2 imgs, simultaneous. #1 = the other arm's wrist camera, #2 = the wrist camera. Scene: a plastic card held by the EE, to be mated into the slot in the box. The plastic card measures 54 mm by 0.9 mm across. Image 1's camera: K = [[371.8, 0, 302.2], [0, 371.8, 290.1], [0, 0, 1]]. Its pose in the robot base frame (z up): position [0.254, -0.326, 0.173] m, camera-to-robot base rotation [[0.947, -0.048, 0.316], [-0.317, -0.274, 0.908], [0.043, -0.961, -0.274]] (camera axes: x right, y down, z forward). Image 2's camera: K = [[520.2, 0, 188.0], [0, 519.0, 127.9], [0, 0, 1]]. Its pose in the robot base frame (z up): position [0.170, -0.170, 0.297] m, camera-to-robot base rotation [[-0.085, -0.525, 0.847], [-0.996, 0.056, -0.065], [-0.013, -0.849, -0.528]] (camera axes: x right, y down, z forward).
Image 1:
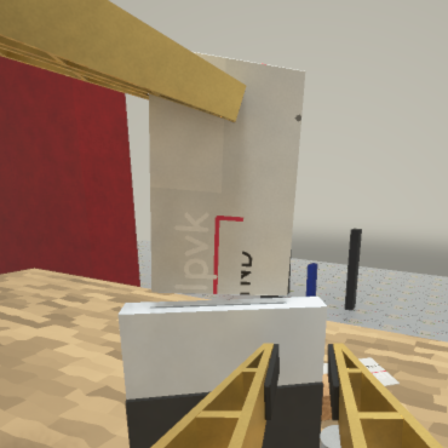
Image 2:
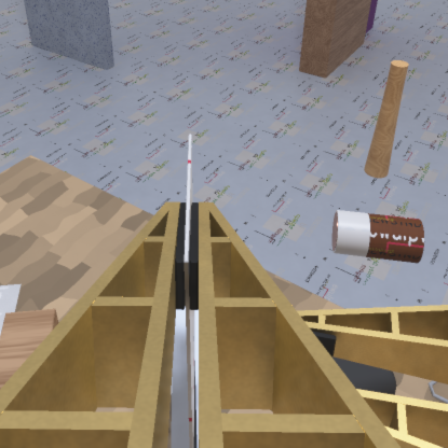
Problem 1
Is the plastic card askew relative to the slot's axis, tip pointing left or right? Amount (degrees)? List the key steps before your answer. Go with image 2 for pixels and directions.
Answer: Tip at [193, 396]
50 mm back along its center line: [190, 288]
If it were straight, that would be at [191, 295]
The difference has a component of 0.7 px left
At about 3.49 px/mm, that's 0.7 / 3.49 = 0.2 mm
Its top leans asin(0.2 / 50) = 0° that way
=> 0 degrees
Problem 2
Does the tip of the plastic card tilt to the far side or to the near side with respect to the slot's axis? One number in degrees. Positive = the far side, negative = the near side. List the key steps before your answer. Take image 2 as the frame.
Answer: If it were straight, the plastic card would be seen about 31° from end-on
It's seen about 34° from end-on
Its top leans 34 - 31 = 3° to the far side, so its tip points to the near side
=> -3
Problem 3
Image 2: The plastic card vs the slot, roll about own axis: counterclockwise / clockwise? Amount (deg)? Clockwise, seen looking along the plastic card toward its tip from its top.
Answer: Clockwise, 2 degrees
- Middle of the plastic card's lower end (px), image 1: [222, 294]
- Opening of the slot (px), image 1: [221, 305]
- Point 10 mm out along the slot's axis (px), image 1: [220, 281]
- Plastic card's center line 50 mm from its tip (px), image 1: [226, 166]
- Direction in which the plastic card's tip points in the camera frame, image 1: [-0.09, 0.96, 0.26]
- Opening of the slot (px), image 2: [193, 405]
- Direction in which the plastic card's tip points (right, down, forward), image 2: [0.02, 0.87, 0.49]
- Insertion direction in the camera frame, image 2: [0.01, 0.85, 0.53]
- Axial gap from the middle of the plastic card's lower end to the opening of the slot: 4.7 mm
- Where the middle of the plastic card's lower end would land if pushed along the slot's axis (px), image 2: [193, 404]
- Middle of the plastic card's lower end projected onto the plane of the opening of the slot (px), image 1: [222, 305]
